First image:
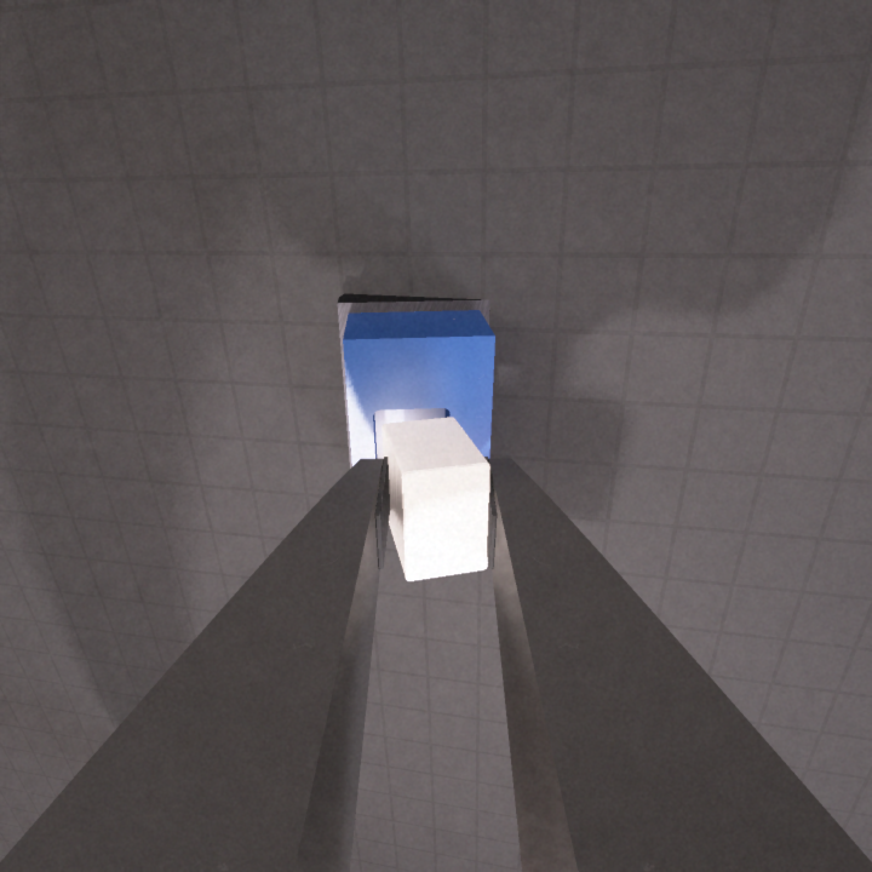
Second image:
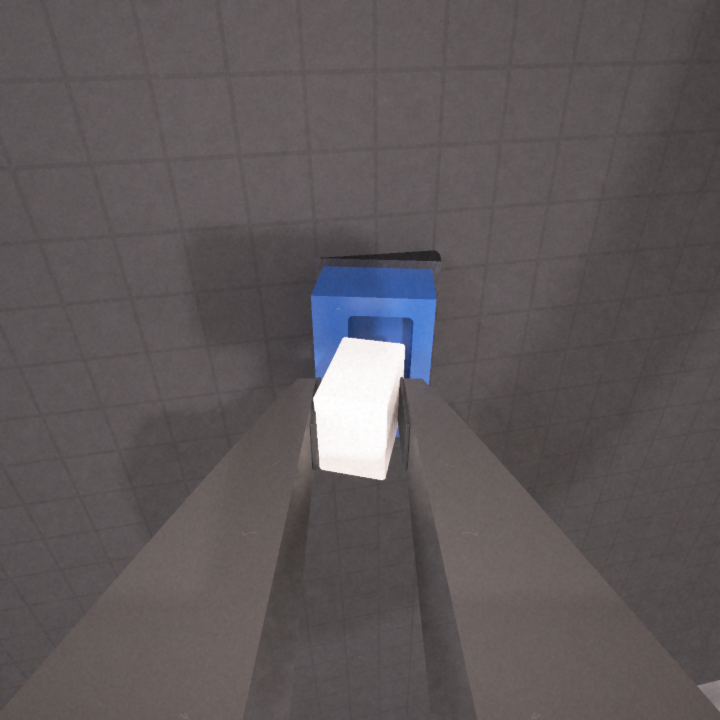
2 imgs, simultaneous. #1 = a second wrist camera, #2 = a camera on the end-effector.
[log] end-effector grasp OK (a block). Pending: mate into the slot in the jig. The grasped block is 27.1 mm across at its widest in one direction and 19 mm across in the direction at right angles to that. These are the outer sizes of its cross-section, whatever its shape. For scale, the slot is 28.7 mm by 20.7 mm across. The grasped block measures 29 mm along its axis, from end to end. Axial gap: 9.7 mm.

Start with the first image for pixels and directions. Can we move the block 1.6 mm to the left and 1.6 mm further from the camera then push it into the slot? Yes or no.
No. Tilt the block's rear end 9° to the left and 3° further from the camera, pivoting on its leading end. Then make that move, and guide it straight in.

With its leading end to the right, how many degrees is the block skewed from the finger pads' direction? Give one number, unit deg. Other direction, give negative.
-13
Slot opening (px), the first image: (412, 456)
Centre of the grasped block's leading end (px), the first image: (420, 468)
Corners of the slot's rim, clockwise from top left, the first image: (372, 410), (450, 407), (449, 498), (377, 501)
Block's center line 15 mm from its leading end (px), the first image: (433, 494)
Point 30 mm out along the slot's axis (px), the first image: (418, 518)
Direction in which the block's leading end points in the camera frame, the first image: [-0.23, -0.37, 0.90]
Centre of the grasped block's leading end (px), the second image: (373, 376)
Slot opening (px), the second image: (379, 356)
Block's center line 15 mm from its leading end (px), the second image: (362, 407)
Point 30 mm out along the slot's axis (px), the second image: (374, 411)
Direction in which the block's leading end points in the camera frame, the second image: [0.23, -0.56, 0.80]
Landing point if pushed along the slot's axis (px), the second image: (374, 360)
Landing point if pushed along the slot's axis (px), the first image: (418, 450)

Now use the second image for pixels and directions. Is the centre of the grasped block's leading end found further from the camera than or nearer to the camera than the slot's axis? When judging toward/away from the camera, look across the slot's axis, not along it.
Further

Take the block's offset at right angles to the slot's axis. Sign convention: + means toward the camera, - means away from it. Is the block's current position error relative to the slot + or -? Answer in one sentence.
The error is -.
